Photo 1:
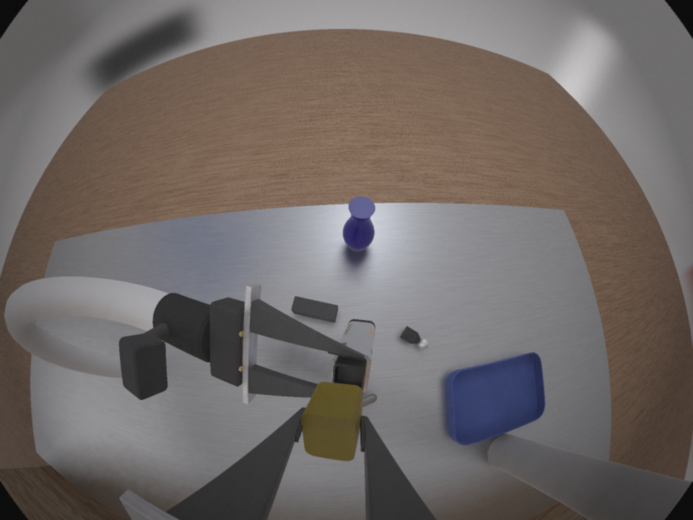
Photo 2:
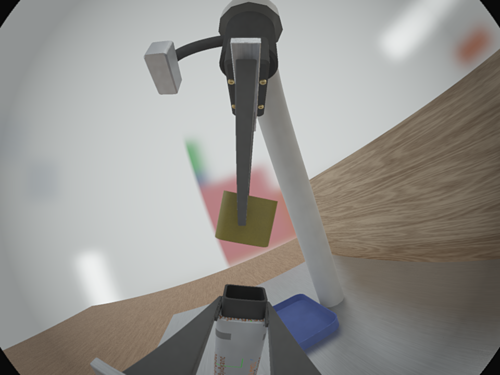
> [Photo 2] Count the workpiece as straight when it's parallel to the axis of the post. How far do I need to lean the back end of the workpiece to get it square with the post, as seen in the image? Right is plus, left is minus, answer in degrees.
-5°
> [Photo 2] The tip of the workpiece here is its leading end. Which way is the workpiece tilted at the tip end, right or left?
Left
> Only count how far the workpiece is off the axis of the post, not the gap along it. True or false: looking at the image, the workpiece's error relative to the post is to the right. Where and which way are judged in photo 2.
False
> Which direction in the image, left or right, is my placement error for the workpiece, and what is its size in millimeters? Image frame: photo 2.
Left, 7 mm
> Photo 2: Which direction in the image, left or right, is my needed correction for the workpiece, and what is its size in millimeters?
Right, 7 mm
